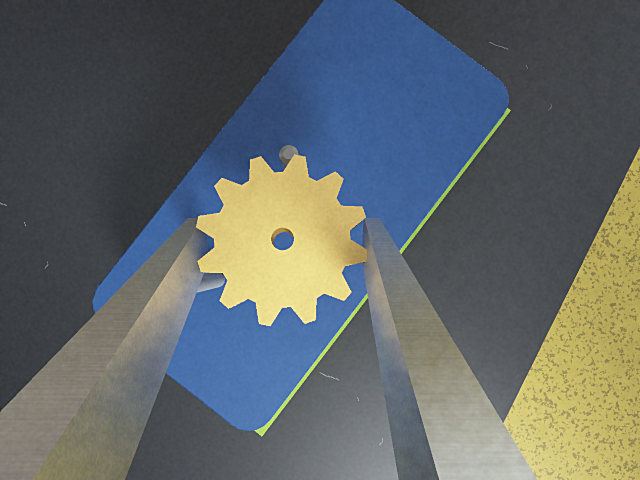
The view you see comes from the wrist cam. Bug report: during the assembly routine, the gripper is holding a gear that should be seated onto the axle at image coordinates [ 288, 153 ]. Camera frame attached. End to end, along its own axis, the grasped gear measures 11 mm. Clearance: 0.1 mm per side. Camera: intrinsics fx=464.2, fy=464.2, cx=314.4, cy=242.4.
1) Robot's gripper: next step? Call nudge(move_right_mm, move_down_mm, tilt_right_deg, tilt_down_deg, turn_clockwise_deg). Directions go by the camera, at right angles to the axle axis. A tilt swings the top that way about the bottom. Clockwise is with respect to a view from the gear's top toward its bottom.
nudge(1.1, -25.8, -2, 2, 0)
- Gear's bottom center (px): (284, 242)
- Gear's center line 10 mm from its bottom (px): (282, 239)
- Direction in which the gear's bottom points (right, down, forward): [-0.03, 0.08, 1.00]
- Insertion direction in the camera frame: [0.00, 0.04, 1.00]
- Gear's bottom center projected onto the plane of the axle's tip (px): (284, 242)
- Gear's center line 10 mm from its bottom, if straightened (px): (281, 240)
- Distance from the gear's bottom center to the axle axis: 26 mm
